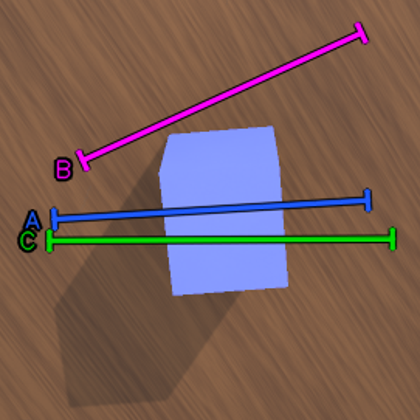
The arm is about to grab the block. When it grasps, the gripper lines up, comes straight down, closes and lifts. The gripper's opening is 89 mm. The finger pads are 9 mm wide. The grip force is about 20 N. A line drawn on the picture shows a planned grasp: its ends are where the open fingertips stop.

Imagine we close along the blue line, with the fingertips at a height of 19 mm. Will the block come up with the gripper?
Yes.
